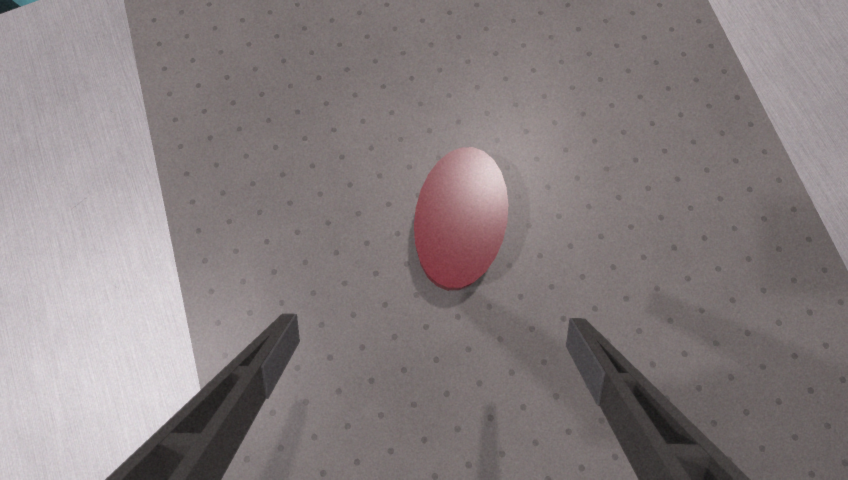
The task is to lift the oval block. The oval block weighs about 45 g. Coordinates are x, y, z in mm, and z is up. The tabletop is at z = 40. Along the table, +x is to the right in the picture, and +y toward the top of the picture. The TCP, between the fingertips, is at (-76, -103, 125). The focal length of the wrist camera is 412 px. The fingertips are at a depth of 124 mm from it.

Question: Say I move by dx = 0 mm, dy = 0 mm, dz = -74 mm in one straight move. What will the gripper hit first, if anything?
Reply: Nothing

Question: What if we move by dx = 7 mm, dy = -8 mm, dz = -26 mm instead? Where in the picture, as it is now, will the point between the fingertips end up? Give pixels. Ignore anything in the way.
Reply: (450, 349)

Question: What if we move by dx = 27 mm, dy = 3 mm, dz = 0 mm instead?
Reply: (521, 321)

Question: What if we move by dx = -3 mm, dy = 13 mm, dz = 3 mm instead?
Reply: (421, 286)

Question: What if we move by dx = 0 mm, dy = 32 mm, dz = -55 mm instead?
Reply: (431, 253)
